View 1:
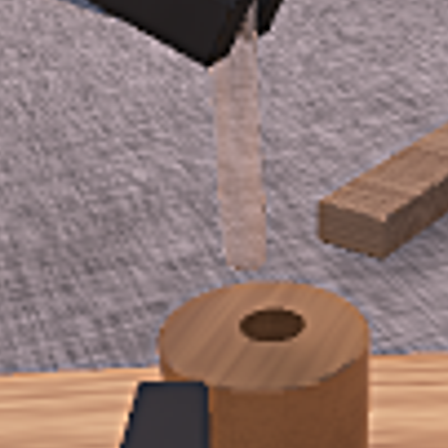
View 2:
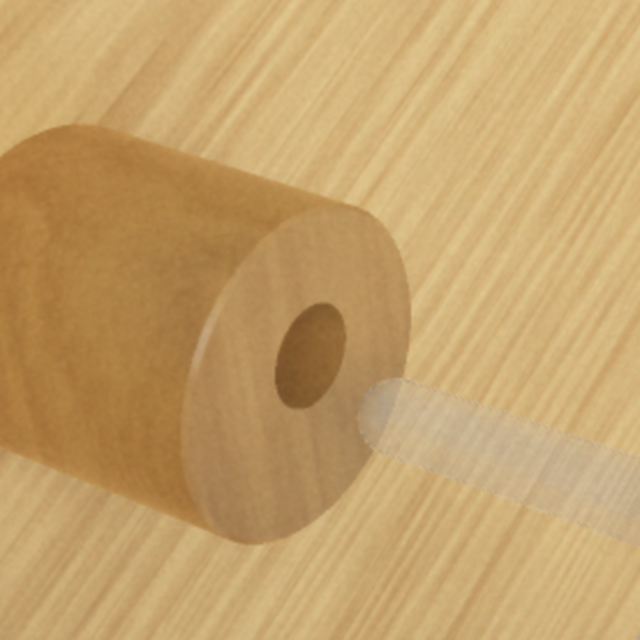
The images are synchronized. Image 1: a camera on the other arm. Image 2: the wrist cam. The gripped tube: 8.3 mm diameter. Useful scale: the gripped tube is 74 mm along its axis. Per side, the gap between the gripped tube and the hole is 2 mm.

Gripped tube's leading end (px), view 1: [246, 269]
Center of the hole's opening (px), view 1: [272, 325]
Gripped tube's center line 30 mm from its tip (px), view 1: [236, 112]
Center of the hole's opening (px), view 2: [311, 356]
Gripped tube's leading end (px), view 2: [366, 406]
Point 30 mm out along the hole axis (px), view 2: [543, 438]
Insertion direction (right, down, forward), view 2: [-0.90, -0.30, 0.32]
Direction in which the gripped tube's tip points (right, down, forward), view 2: [-0.88, -0.28, 0.37]
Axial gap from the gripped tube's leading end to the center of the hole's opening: 11.0 mm
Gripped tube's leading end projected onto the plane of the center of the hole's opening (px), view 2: [283, 376]
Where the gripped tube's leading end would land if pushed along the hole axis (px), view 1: [249, 320]
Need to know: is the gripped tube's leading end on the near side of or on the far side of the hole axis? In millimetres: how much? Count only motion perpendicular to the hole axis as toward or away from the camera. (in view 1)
Far side, 2.1 mm
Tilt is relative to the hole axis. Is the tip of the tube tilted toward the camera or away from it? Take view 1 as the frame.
toward
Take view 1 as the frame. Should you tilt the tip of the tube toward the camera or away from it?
away
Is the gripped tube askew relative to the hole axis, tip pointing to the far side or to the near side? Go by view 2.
Far side
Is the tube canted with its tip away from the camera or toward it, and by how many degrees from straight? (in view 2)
Tip away from the camera, 2.9°
